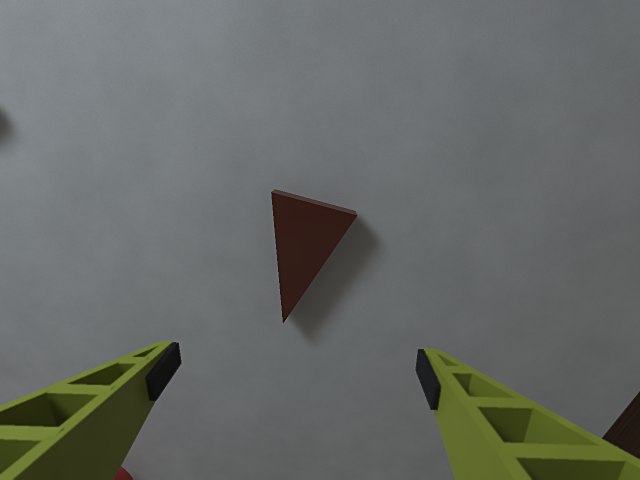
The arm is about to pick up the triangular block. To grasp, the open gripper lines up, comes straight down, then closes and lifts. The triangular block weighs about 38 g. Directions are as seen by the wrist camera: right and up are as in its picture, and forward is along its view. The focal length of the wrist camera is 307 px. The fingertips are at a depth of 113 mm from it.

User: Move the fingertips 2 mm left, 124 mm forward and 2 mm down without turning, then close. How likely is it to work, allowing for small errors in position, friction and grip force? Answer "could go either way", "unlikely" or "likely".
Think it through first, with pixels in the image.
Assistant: Open fingertips: (250, 296) and (363, 298)
Their height above the table: 4 mm
Way in: clear.
The fingers overlap it by 11 mm from their tips.
Width at the pads: 13 mm
Once gripped, the pads press on it about 15° from head-on.
Weight: about 38 g
Center of mass: (303, 244), 46 mm horizontally from the middle of where it's gripped
The pads can hold that.
Answer: likely

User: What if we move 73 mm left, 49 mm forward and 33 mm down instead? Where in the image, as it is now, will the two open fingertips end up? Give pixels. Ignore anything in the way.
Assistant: (85, 380) and (248, 385)

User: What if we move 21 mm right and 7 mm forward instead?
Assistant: (242, 345) and (464, 351)

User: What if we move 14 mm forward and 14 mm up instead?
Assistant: (195, 307) and (405, 312)

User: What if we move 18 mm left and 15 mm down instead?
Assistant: (133, 393) and (368, 400)
